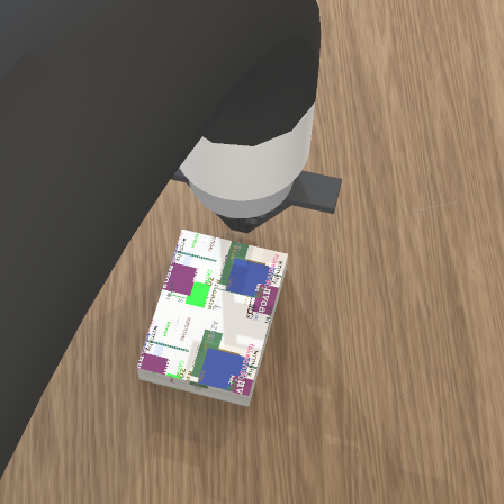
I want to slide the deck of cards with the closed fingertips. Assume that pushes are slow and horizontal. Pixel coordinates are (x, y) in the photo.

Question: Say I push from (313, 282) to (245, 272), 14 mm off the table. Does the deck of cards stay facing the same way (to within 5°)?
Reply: No
